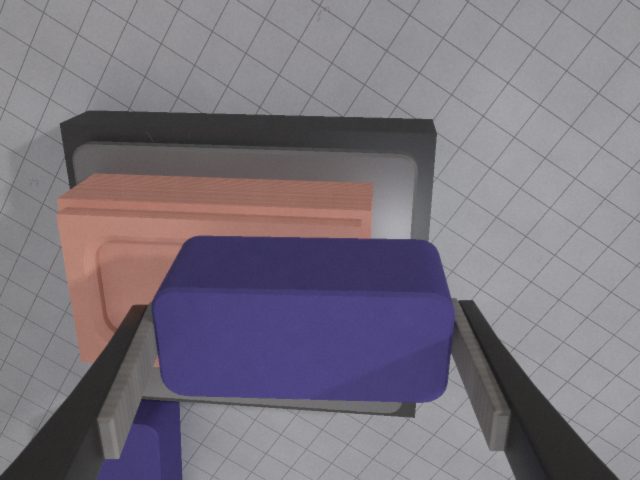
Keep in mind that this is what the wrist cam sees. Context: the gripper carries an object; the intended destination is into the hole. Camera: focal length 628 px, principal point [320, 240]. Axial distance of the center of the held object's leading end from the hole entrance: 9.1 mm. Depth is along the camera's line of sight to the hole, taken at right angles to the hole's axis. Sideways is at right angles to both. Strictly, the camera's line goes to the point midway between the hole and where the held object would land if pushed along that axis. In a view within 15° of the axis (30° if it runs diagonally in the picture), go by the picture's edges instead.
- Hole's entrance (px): [210, 299]
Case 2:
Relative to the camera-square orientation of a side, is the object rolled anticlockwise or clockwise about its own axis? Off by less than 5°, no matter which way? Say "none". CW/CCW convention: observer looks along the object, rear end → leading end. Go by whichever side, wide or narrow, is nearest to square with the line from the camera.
Anticlockwise
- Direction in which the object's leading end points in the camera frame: [0.05, -0.43, 0.90]
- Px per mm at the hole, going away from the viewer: 3.7
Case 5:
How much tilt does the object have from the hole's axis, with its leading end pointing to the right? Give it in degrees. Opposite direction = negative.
-4
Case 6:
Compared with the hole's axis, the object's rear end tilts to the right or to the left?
Right
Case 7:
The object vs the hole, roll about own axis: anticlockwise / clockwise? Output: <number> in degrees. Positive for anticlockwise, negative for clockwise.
0
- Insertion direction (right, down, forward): [0.10, -0.38, 0.92]
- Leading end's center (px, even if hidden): [309, 286]
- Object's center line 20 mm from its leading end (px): [302, 341]
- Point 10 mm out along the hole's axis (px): [198, 321]
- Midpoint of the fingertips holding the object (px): [304, 315]
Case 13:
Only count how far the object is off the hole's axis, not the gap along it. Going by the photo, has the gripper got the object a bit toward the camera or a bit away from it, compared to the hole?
A bit toward the camera, 17.7 mm.
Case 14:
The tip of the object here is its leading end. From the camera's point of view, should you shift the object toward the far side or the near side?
The far side
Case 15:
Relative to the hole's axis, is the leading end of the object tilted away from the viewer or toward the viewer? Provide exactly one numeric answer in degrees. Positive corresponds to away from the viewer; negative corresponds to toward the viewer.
-1
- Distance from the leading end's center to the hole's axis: 26.1 mm
